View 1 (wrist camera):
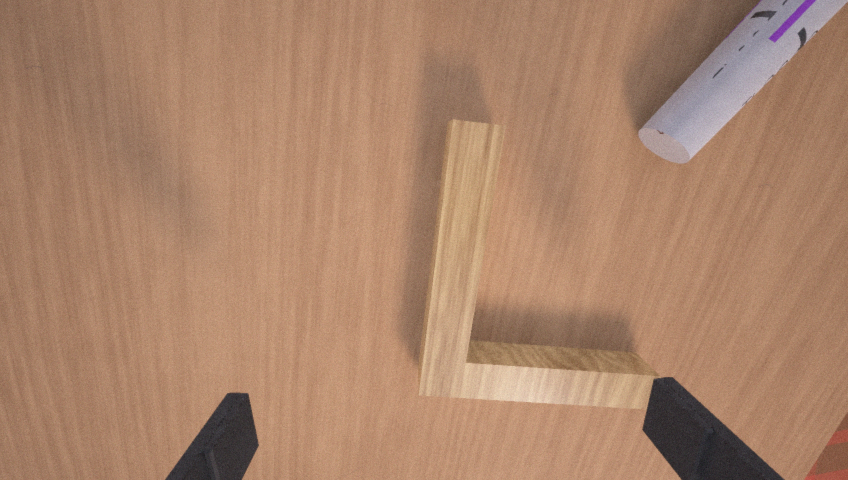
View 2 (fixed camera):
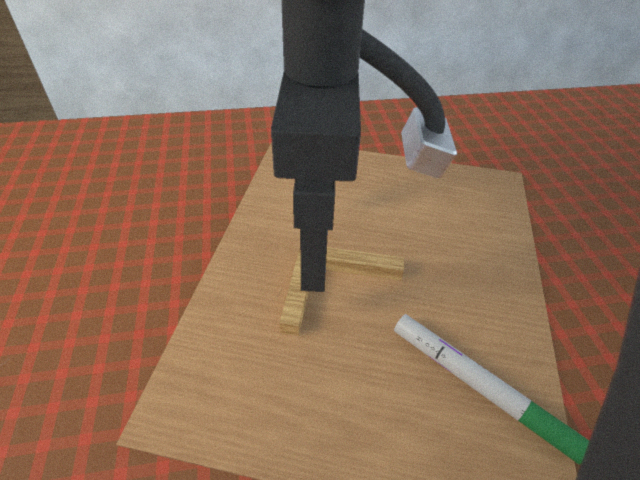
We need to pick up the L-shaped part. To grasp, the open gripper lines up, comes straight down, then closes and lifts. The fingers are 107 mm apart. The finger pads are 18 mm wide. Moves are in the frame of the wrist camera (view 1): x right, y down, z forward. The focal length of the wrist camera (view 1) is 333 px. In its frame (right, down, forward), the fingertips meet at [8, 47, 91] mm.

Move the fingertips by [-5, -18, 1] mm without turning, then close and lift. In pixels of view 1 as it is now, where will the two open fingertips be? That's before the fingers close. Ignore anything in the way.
[237, 350] and [625, 337]

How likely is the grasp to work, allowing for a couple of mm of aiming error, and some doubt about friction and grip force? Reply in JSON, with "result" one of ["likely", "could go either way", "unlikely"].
{"result": "unlikely"}

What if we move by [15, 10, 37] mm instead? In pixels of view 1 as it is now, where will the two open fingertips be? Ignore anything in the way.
[343, 391] and [620, 381]

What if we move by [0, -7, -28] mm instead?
[175, 463] and [744, 439]

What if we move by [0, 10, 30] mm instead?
[297, 401] and [593, 390]

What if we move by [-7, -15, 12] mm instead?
[252, 349] and [599, 338]

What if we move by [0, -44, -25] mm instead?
[190, 260] and [727, 247]

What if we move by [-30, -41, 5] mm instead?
[155, 264] and [531, 256]
